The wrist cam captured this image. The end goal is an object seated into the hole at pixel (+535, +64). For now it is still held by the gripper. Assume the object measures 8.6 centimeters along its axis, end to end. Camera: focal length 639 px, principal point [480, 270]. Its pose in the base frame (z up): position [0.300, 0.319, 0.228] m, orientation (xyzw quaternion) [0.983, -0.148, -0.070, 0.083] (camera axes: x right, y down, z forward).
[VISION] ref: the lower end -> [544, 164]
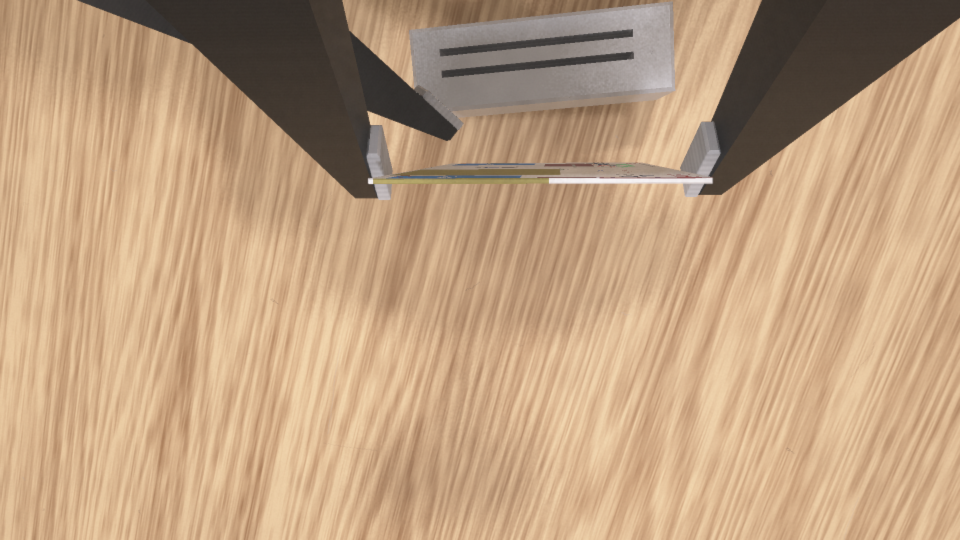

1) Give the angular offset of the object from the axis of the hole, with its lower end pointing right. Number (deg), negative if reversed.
0

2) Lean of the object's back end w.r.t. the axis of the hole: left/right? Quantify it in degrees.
0°

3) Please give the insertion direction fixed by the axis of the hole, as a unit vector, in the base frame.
[0.00, 0.00, -1.00]

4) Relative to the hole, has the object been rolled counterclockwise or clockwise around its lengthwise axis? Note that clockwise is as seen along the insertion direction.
clockwise

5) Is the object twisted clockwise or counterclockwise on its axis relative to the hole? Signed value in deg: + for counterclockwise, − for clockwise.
-4

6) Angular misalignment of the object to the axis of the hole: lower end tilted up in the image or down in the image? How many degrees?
0°

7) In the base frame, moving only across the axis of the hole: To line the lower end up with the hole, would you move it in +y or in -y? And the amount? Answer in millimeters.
+y, 27.7 mm

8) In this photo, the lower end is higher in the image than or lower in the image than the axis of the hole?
lower

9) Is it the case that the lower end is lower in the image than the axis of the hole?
yes

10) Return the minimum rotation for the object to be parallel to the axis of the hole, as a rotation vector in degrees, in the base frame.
[0, 0, 0]

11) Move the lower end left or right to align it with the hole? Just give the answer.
left

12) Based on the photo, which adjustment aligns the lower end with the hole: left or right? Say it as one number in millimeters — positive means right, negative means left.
-3.2
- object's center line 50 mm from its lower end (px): [540, 171]
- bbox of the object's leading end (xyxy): [456, 162, 635, 166]
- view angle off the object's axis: 2°
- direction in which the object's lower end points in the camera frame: [0.12, -0.19, 0.97]
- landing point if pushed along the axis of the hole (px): [545, 164]
